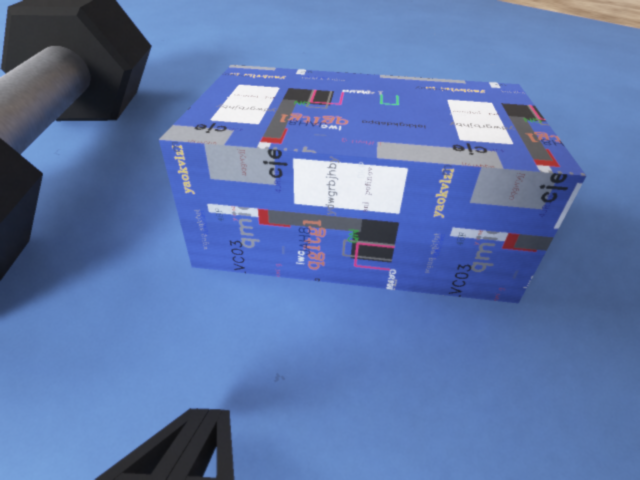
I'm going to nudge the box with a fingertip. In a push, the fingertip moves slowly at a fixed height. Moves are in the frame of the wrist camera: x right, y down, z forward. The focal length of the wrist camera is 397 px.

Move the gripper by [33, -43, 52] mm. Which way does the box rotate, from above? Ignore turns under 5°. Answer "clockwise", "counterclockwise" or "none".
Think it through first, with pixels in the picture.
The push goes from [209, 420] to [339, 237].
In the picture, it goes mostly up.
The center of mass is at [361, 172]. Projected to the push's height, it's at [356, 213].
The push's line passes through the center of mass.
Pushing up, through the center of mass, slides it with almost no turn.
Answer: none

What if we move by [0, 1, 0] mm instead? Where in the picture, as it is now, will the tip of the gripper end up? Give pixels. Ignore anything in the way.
[209, 426]

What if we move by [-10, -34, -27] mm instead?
[105, 285]
